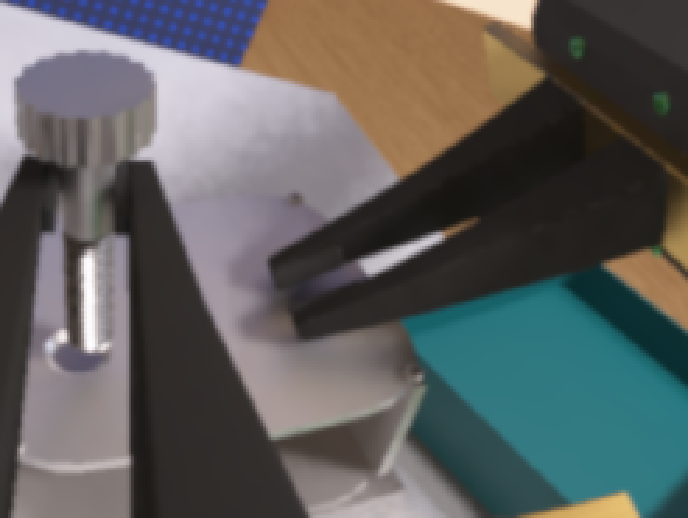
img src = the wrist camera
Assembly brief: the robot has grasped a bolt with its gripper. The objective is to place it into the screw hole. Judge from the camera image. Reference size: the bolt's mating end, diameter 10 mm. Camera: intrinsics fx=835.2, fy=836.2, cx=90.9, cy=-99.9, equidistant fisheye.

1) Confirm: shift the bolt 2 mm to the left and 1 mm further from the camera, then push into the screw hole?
Not yet. Tilt the bolt's back end 3° to the right, pivoting on its leading end. Then make that move, and guide it straight in.

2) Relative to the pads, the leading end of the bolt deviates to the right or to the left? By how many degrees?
3° right
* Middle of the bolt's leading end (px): (90, 336)
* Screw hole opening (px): (77, 351)
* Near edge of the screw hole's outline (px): (76, 369)
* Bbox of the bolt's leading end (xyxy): [66, 320, 113, 353]
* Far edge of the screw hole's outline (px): (78, 334)
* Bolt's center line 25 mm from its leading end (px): (88, 247)
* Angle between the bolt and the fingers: 90°
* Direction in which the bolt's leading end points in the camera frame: [0.01, 0.96, 0.28]
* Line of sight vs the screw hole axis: 43°
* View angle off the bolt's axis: 44°
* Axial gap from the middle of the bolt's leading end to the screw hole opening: 6 mm
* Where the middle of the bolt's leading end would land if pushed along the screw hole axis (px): (88, 356)
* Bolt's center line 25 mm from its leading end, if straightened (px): (95, 247)
